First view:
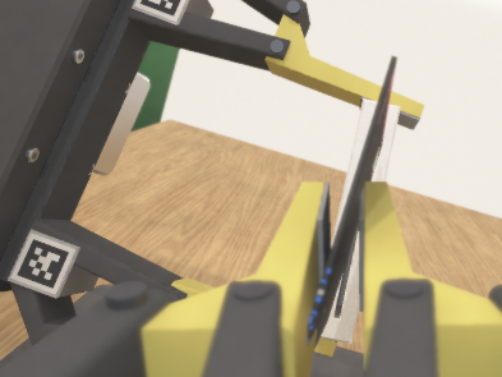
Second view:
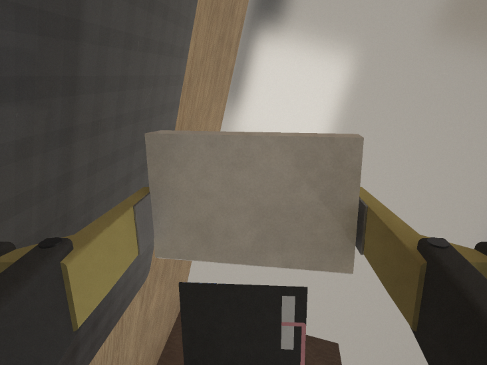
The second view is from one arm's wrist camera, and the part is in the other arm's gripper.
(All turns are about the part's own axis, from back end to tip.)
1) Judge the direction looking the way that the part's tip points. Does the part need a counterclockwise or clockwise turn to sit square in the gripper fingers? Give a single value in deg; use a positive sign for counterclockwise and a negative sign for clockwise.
+17.5
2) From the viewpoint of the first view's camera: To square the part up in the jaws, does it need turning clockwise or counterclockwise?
Counterclockwise
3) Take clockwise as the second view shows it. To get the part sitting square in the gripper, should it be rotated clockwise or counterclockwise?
Clockwise
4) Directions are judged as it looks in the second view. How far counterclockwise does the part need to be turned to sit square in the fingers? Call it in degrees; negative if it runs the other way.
-17.5
